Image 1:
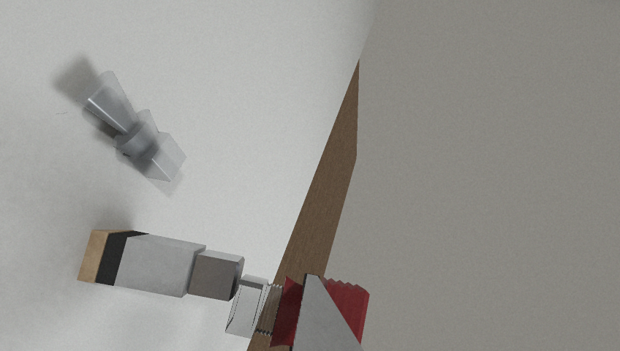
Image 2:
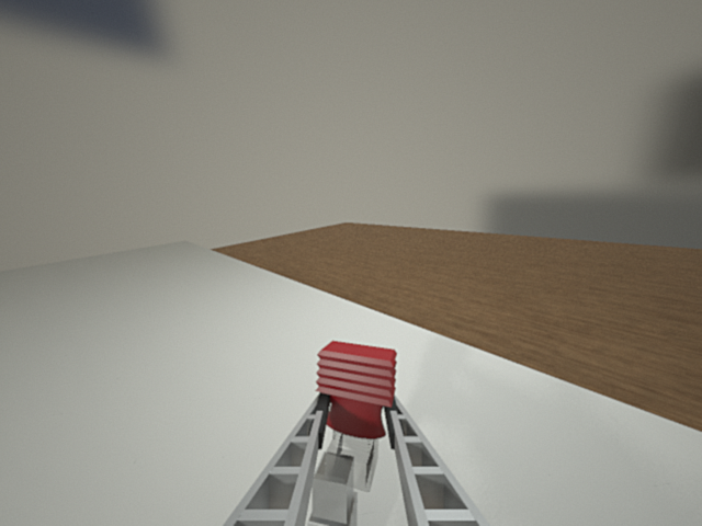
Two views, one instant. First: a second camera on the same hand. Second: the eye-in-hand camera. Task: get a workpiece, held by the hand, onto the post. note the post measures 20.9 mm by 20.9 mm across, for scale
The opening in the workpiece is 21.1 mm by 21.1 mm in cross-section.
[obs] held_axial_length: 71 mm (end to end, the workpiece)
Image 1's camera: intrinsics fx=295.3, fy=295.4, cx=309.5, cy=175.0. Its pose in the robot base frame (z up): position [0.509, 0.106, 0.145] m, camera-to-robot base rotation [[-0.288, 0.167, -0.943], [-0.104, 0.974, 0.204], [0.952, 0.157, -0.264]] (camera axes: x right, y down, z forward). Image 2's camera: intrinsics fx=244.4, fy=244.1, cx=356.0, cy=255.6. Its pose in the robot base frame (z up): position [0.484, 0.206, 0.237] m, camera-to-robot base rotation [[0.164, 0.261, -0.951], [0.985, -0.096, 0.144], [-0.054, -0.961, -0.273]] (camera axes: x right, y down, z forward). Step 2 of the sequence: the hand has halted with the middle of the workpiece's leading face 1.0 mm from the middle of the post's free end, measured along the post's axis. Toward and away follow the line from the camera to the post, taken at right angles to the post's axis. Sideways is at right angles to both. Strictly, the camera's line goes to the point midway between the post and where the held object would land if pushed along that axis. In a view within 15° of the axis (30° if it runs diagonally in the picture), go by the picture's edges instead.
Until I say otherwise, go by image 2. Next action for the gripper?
Swing the workpiece's back end 2 degrees to the left, pivoting on its leading end. Turn it 5 degrees anticlockwise, as seen from its back end. Move the workpiece 11.5 mm to the left and 4.0 mm away from the viewer. Then guide it straight on.

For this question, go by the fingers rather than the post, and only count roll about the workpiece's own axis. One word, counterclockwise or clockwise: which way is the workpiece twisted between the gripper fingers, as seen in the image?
clockwise

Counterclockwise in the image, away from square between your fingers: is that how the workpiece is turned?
No
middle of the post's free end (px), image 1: [239, 277]
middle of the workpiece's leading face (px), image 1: [235, 300]
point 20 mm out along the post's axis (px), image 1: [273, 284]
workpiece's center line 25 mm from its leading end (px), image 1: [279, 310]
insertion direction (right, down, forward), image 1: [-0.98, -0.20, -0.04]
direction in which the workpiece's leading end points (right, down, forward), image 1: [-0.97, -0.25, -0.04]
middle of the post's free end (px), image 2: [334, 464]
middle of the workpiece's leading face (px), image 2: [352, 467]
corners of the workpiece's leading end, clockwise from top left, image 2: [339, 445], [378, 456], [369, 493], [323, 479]
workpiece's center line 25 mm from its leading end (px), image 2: [354, 425]
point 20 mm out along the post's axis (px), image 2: [334, 431]
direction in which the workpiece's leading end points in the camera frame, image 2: [-0.05, 1.00, -0.02]
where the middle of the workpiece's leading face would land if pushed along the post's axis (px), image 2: [352, 468]
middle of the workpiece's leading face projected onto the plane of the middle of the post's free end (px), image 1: [234, 300]

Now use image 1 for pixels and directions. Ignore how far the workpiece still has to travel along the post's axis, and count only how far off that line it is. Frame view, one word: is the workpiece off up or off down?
down

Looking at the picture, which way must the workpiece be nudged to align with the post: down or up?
Up
